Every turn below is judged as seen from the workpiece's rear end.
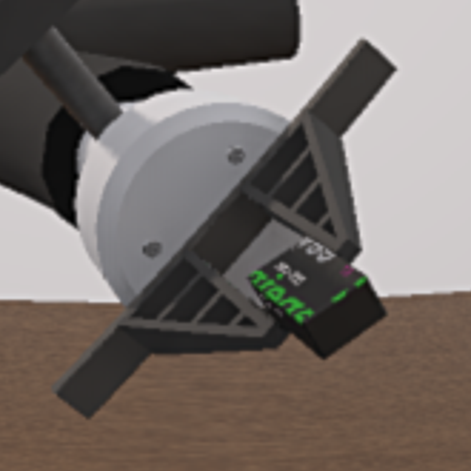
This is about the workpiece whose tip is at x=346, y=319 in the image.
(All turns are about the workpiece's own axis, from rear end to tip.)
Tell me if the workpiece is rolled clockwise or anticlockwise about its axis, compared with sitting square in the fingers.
Anticlockwise
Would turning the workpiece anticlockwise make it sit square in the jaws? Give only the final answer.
No
